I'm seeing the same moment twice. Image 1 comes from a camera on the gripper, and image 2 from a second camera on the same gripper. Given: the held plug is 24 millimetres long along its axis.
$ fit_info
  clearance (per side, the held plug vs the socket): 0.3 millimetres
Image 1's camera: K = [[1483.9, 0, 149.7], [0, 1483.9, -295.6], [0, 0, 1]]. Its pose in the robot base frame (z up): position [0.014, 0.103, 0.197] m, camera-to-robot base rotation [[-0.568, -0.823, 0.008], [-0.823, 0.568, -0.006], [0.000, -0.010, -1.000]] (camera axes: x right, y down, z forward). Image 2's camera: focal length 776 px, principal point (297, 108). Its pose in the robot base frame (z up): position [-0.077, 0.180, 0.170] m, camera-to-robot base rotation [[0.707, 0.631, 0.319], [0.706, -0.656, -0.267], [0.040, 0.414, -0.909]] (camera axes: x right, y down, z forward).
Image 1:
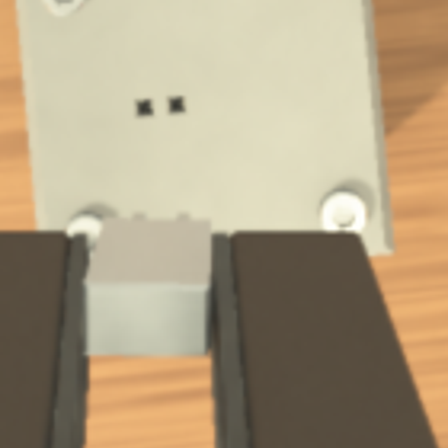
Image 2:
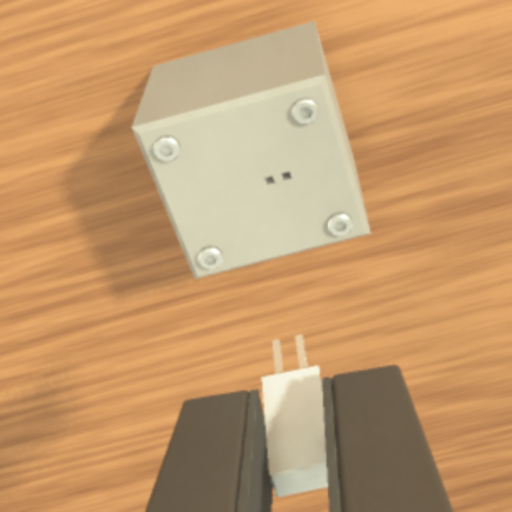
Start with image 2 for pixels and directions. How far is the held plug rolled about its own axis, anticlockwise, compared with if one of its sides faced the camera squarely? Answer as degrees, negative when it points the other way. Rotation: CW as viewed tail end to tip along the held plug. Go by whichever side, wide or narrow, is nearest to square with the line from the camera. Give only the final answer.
5
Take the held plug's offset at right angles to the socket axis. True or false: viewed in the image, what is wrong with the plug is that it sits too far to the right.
True
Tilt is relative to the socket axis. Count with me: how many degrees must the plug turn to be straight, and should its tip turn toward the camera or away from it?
3 degrees, away from the camera.
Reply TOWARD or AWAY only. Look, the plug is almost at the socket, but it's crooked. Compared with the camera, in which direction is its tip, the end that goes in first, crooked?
TOWARD
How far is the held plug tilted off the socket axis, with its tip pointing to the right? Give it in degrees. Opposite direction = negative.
-3
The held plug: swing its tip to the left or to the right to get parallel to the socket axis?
Right
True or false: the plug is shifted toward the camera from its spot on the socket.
False
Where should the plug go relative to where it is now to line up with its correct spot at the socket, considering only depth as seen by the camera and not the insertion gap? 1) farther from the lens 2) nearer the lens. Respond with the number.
2
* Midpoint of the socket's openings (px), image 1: (161, 106)
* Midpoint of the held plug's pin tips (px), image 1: (161, 219)
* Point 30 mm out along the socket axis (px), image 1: (163, 194)
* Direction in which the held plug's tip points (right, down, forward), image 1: [0.05, 0.08, 1.00]
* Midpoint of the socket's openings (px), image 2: (277, 178)
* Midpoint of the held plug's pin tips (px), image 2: (287, 339)
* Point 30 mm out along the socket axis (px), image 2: (280, 268)
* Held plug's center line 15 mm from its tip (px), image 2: (297, 421)
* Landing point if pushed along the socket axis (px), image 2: (281, 189)
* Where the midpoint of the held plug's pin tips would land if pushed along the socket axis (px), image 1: (158, 82)
